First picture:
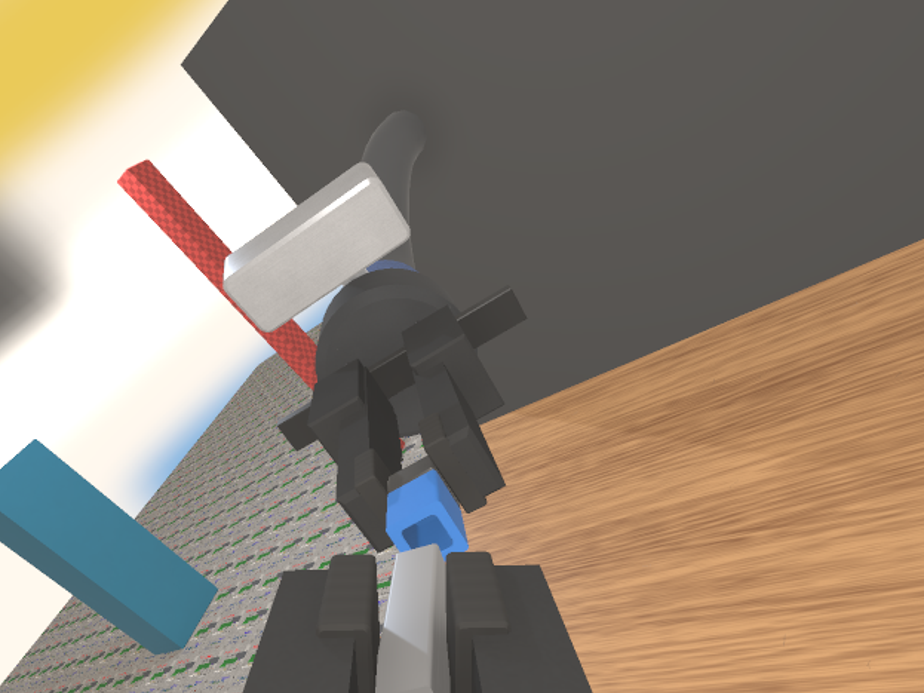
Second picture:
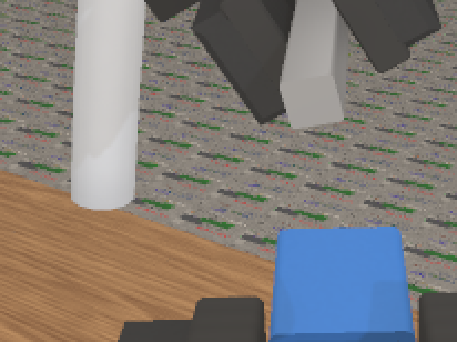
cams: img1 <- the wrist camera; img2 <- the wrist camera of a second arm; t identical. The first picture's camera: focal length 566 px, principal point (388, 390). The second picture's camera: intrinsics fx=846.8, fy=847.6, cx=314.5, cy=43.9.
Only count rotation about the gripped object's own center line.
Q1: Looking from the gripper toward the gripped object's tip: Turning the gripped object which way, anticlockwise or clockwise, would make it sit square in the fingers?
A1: clockwise
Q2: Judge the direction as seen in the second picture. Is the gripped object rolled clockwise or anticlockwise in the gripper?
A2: clockwise
